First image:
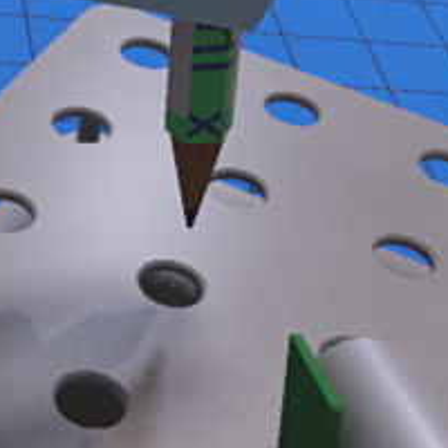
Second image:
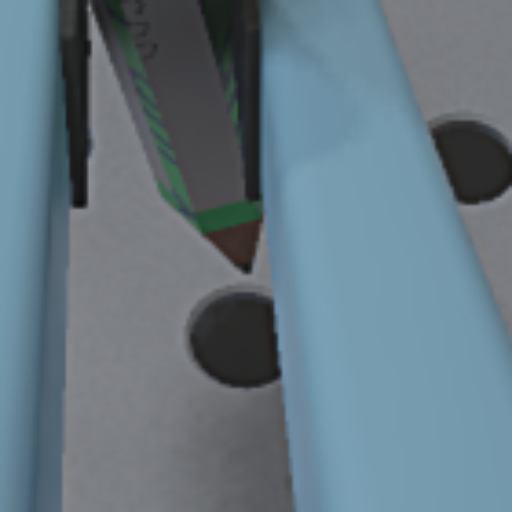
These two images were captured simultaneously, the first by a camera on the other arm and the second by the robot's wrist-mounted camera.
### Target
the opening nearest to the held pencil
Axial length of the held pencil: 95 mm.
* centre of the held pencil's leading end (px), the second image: [246, 269]
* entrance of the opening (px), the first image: [171, 283]
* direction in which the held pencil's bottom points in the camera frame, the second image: [0.18, 0.53, 0.83]
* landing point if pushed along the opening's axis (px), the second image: [245, 334]

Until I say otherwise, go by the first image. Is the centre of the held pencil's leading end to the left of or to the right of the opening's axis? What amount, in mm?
right, 0.2 mm
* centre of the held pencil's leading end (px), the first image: [189, 226]
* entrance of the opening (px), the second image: [245, 336]
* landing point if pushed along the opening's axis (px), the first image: [172, 283]
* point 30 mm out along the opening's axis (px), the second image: [250, 148]
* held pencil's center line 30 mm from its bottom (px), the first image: [205, 37]
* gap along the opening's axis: 11.3 mm
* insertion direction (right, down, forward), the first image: [-0.11, 0.70, 0.71]

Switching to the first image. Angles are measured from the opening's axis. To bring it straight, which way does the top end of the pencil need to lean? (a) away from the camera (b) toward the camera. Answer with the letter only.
b

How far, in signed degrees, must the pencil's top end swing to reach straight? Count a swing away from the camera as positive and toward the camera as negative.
-3°
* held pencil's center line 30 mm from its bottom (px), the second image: [192, 96]
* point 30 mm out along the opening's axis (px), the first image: [219, 122]

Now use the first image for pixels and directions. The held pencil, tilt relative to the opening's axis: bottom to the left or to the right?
right

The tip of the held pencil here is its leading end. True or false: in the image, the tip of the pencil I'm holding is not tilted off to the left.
True

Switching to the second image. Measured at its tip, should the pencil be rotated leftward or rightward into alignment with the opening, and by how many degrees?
Leftward, 8°

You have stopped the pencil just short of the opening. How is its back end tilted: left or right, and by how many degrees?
Left, 8°
